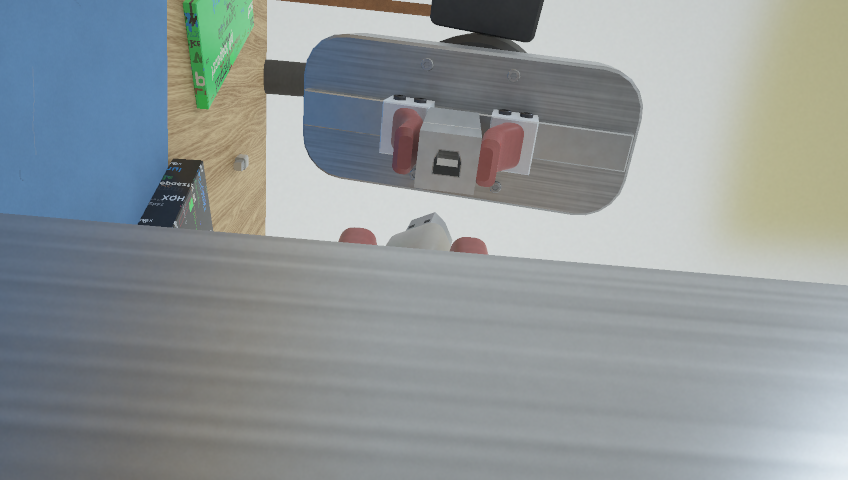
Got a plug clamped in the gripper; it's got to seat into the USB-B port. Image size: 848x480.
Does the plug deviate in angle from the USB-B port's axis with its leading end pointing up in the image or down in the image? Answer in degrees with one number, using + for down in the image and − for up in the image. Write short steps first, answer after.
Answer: Leading end at (429,230)
10 mm back along its center line: (422,246)
If it were straight, that would be at (426,248)
The difference has a component of 1.8 px up in the image
At about 4.54 px/mm, that's 1.8 / 4.54 = 0.4 mm
Its tail end leans asin(0.4 / 10) = 2° that way, so its leading end points down in the image
=> +2

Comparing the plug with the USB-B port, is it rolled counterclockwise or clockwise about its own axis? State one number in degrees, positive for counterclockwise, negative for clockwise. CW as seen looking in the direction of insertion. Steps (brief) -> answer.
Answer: Across its leading end, its midline runs from (413,236) to (446,225)
Matched to the USB-B port, that would run from (411,227) to (447,233)
So it's rolled about 29° counterclockwise
=> +29

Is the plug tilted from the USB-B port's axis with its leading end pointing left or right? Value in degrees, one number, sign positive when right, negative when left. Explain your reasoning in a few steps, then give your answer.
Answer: Leading end at (429,230)
10 mm back along its center line: (422,246)
If it were straight, that would be at (426,248)
The difference has a component of 3.9 px left
At about 4.93 px/mm, that's 3.9 / 4.93 = 0.8 mm
Its tail end leans asin(0.8 / 10) = 5° that way, so its leading end points right
=> +5

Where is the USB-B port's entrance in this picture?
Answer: (447,163)

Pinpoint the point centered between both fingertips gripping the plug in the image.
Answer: (411,266)

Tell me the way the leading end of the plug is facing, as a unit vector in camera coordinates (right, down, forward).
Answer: [0.15, -0.34, 0.93]

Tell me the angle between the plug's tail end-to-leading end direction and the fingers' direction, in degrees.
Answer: 8

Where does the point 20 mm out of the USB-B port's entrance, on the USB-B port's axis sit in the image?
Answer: (444,181)

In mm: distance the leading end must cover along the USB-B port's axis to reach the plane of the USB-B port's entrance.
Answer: Can't tell exactly from nearly end-on: about 38 to 56 mm. A side view would settle it.
